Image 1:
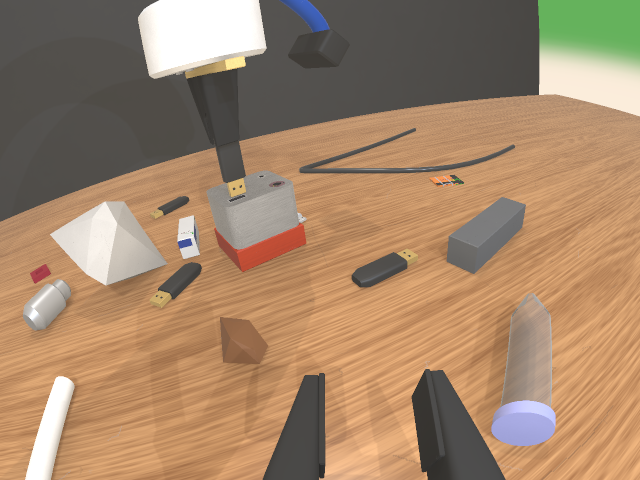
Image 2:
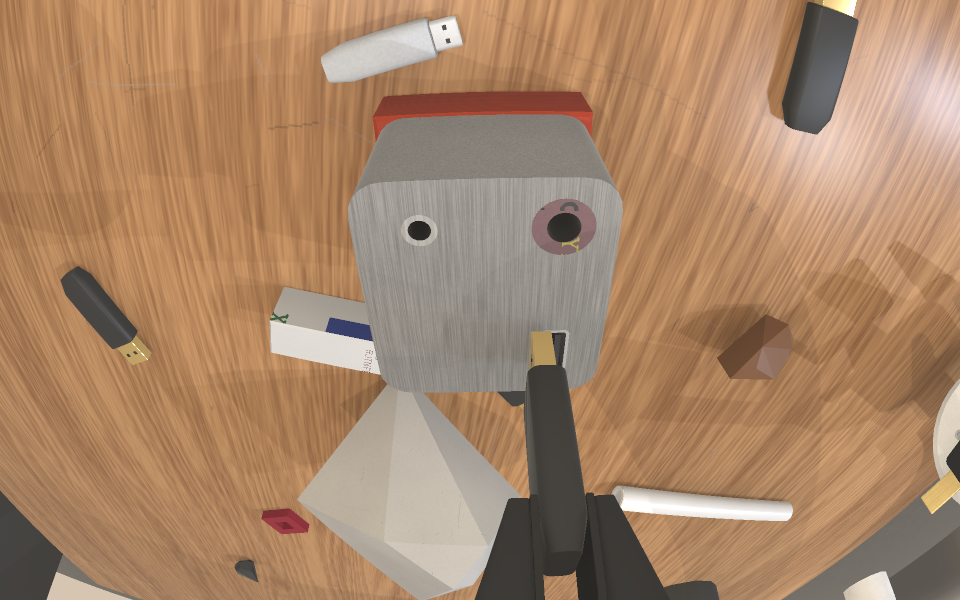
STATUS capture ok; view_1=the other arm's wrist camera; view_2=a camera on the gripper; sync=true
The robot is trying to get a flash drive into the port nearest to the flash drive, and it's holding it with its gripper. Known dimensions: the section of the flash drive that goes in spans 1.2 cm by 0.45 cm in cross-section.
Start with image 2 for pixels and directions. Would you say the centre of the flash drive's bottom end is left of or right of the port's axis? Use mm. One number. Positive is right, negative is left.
-3

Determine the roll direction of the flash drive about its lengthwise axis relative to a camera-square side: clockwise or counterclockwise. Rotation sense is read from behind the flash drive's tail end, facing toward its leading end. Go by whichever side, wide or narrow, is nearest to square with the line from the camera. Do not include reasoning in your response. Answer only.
clockwise

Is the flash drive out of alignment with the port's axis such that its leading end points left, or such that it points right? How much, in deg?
0°

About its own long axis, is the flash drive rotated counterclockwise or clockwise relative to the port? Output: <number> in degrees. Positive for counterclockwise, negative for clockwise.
-1

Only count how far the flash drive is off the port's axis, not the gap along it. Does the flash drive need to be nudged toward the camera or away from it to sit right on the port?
Away from it

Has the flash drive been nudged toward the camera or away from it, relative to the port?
Toward it
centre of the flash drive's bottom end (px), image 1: (237, 194)
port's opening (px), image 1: (237, 198)
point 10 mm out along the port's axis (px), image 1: (234, 185)
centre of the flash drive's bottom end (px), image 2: (539, 350)
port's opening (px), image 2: (553, 352)
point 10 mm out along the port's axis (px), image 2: (557, 385)
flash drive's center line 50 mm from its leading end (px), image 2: (561, 562)
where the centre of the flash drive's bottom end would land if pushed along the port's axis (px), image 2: (538, 345)
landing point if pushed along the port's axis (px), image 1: (238, 195)
